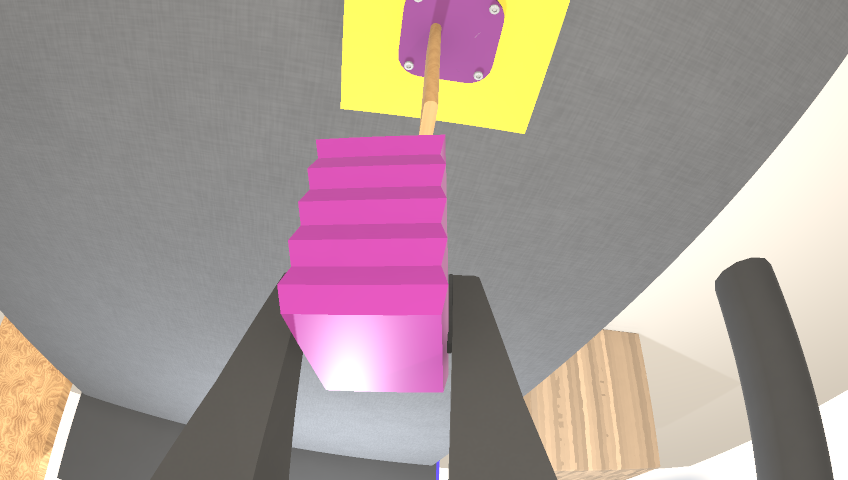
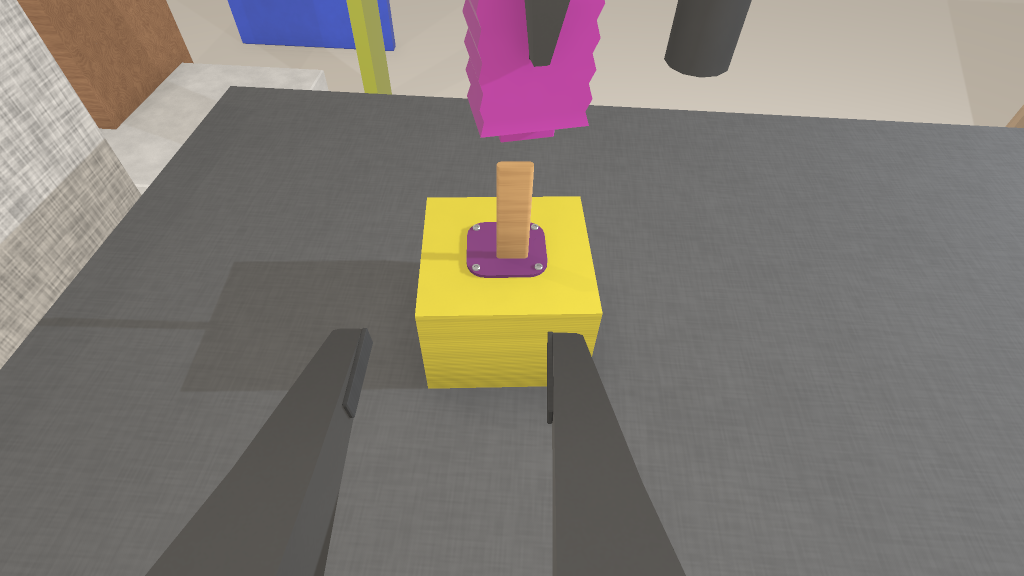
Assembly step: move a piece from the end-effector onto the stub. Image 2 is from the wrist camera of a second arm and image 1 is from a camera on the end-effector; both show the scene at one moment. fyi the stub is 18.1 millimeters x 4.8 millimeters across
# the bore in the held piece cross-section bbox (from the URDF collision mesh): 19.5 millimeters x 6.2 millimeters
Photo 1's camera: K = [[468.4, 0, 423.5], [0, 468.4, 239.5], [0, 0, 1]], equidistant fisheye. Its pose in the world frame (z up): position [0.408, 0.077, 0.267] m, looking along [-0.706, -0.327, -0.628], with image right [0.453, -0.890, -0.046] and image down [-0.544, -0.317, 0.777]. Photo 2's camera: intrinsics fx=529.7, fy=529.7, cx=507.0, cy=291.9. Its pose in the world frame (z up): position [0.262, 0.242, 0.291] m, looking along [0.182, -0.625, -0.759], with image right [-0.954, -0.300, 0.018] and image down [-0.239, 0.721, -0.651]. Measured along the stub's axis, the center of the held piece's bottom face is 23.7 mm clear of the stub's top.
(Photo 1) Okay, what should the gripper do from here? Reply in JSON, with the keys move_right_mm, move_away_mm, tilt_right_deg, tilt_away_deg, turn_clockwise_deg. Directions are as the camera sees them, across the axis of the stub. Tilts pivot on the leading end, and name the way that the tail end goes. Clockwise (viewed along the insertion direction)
{"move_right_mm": 10.5, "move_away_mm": -2.6, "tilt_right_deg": -2, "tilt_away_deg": 1, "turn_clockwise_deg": 10}
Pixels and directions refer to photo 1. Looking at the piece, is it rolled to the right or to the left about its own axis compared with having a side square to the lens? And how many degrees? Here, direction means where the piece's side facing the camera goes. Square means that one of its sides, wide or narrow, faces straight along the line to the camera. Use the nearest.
Left, 10 deg
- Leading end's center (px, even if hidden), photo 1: (390, 171)
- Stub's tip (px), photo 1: (428, 122)
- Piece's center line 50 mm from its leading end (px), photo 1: (377, 312)
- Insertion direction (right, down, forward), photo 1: [0.05, -0.78, 0.63]
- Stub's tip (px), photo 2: (515, 164)
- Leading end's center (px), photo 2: (524, 133)
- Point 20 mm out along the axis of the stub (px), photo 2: (516, 127)
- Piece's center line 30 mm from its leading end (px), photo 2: (527, 65)
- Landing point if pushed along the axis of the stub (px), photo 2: (522, 178)
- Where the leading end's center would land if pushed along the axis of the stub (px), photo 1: (396, 125)
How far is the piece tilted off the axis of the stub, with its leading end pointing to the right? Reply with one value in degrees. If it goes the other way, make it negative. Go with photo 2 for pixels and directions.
1
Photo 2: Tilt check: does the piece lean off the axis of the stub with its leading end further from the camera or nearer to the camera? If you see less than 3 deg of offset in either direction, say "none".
none
